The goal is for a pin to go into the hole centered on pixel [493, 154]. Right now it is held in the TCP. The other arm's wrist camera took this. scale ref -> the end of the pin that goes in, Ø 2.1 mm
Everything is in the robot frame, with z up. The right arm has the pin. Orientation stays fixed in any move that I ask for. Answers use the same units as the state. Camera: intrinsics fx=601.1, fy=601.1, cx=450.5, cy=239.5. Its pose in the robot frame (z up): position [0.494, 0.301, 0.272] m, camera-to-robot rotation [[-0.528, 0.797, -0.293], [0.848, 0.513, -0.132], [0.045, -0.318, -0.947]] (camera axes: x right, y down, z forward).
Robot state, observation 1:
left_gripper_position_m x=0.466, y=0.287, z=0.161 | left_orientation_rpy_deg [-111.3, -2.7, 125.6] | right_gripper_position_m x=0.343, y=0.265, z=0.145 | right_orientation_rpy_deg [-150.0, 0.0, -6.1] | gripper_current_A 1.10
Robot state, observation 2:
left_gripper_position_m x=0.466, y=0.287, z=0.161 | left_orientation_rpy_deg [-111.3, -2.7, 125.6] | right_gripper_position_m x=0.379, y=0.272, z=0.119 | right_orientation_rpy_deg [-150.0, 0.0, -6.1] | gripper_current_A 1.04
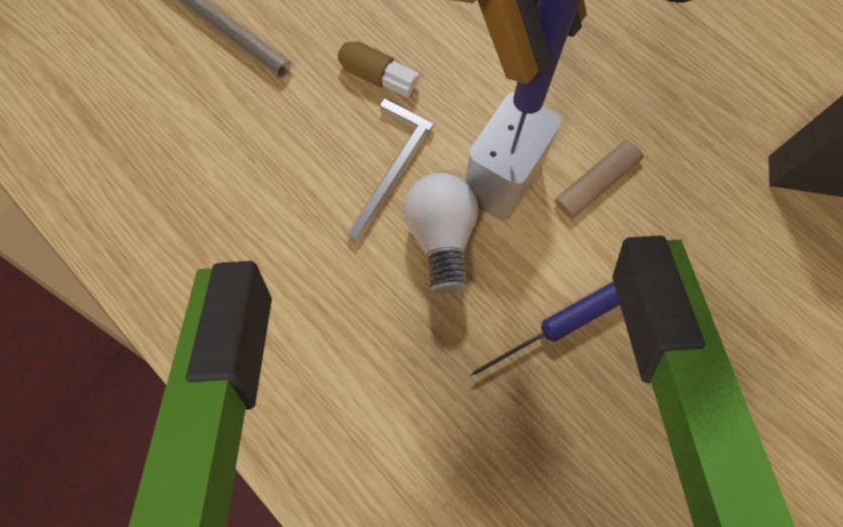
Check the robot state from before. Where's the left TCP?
x=0.466, y=0.287, z=0.161
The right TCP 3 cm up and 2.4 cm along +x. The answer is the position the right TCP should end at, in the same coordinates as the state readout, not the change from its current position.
x=0.403, y=0.272, z=0.149
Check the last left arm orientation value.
[-111.3, -2.7, 125.6]
